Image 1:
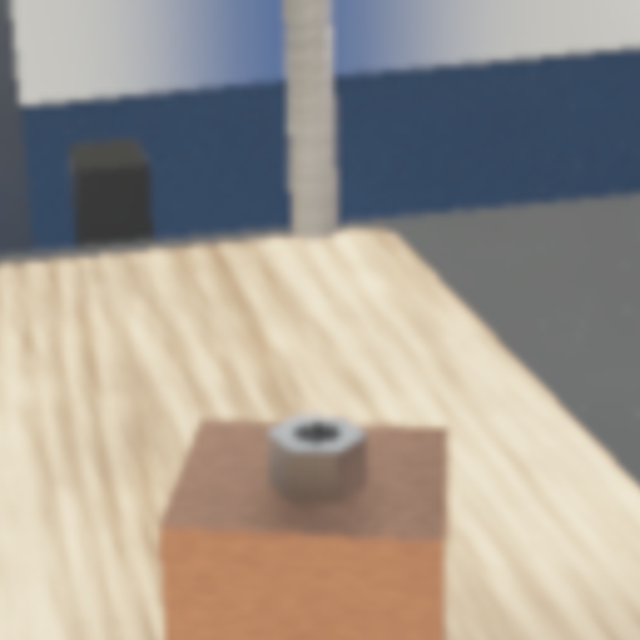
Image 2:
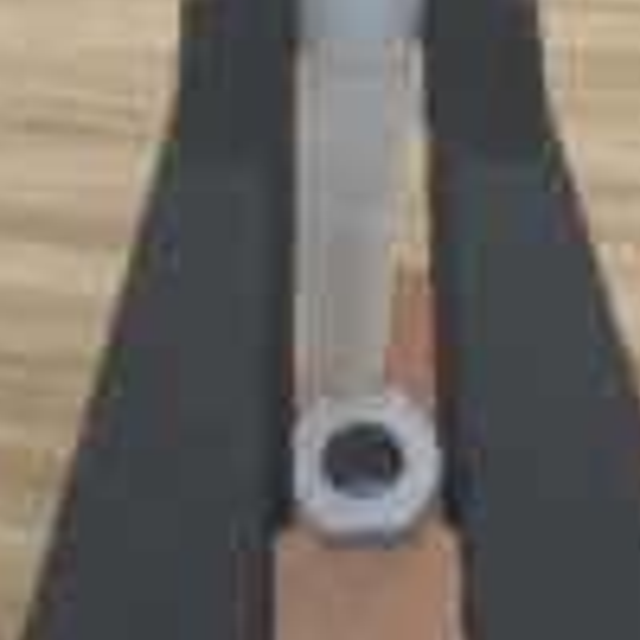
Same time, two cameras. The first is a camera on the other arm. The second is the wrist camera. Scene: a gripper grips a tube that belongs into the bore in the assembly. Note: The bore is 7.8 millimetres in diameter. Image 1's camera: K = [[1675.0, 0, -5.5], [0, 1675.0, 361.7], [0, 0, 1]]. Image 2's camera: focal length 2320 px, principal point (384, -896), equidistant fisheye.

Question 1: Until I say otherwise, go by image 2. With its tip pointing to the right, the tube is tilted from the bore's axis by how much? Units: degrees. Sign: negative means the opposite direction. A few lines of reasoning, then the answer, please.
Tip at (340, 362)
50 mm back along its center line: (353, 129)
If it were straight, that would be at (285, 124)
The difference has a component of 64.7 px to the right
At about 16.45 px/mm, that's 64.7 / 16.45 = 3.9 mm
Its rear end leans asin(3.9 / 50) = 4° that way, so its tip points to the left
Final answer: -4
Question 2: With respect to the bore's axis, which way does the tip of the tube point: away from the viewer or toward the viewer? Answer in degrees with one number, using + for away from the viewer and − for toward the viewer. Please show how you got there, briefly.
Tip at (340, 362)
50 mm back along its center line: (353, 129)
If it were straight, that would be at (285, 124)
The difference has a component of 16.9 px toward the viewer
At about 14.66 px/mm, that's 16.9 / 14.66 = 1.2 mm
Its rear end leans asin(1.2 / 50) = 1° that way, so its tip points away from the viewer
Final answer: 1
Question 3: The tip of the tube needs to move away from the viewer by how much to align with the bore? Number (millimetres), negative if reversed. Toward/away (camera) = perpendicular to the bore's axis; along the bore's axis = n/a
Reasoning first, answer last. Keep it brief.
Image 2: tip at (340, 362), bore at (362, 460)
Image 1: tip at (315, 234), bore at (316, 432)
Let g be the gap along the axis, d the offset away from image 2's camera, and s the offset to the right in image 2
s ≈ 0.0 mm
In image 2 it looks 8.3 mm out along the axis: 0.26 g + 0.96 d = 8.3
In image 1 it looks 30.0 mm out along the axis: 0.91 g - 0.23 d + 0.35 s = 30.0
Solving: g = 32.9 mm, d = -0.3 mm
Final answer: 0.3
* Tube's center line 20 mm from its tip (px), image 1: (310, 102)
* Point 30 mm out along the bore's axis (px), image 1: (314, 253)
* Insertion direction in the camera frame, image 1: [0.08, 0.93, 0.37]
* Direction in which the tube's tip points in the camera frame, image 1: [0.09, 0.95, 0.29]
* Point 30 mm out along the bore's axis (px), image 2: (341, 369)
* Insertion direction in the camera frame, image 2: [0.05, 0.75, 0.66]
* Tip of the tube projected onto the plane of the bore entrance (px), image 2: (364, 464)
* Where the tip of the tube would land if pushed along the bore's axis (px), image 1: (318, 432)
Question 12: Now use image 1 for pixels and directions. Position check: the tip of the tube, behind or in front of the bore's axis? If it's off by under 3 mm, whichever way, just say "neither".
neither
